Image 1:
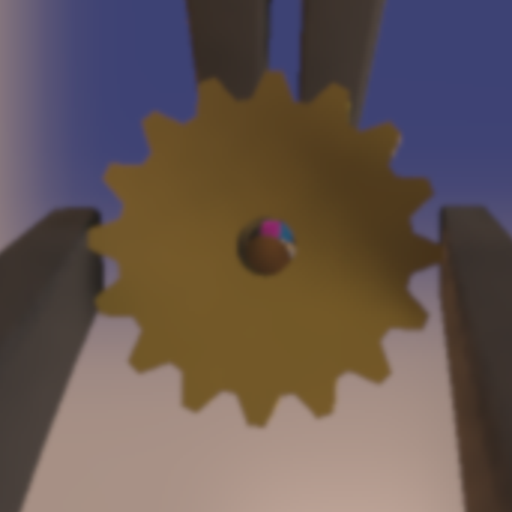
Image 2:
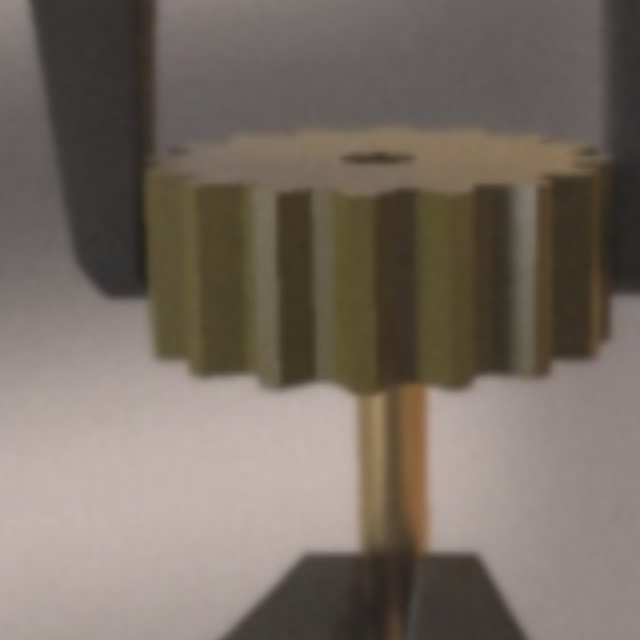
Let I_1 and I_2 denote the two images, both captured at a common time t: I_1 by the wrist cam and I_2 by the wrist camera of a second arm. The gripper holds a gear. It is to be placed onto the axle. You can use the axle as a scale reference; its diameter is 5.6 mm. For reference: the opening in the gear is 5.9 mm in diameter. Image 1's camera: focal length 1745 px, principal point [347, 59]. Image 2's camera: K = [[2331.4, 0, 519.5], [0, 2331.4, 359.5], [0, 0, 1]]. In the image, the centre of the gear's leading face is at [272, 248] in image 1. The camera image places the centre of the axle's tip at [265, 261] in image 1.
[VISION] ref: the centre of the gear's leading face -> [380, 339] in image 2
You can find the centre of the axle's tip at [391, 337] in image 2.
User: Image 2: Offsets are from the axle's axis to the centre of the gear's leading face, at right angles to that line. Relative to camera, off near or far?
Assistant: Near
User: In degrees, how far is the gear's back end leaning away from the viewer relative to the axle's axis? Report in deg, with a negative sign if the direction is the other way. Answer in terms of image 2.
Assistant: 0.0
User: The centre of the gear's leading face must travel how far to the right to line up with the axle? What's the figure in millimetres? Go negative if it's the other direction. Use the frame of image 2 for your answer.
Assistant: 1
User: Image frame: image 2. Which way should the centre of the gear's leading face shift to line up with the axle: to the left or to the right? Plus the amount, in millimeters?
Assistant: 1 mm right
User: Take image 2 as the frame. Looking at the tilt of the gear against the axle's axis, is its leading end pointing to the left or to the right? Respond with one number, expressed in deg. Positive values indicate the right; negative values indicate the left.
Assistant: 0.0
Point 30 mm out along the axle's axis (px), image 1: [246, 258]
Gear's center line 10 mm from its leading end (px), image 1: [267, 247]
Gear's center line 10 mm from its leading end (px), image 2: [379, 210]
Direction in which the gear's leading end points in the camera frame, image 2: [0.00, 0.97, 0.23]
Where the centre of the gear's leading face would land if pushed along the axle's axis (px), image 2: [380, 341]
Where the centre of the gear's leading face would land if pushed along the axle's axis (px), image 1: [272, 248]
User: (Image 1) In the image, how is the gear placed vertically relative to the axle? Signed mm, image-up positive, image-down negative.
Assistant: +1 mm
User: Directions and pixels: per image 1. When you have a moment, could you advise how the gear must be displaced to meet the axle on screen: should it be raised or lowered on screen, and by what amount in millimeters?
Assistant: Lowered, 1 mm
